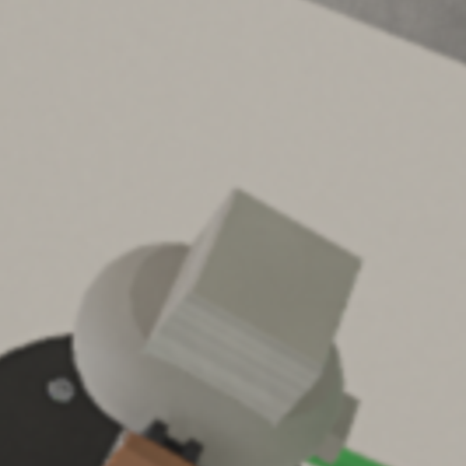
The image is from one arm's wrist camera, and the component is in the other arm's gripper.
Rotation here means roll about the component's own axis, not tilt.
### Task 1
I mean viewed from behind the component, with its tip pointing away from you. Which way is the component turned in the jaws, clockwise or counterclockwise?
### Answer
clockwise

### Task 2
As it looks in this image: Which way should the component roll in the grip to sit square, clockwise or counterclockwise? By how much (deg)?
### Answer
clockwise, 4 degrees

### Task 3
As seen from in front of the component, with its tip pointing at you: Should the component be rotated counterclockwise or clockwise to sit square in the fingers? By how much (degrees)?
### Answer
clockwise, 4 degrees

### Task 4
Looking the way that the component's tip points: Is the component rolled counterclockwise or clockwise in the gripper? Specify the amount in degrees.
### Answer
clockwise, 4 degrees
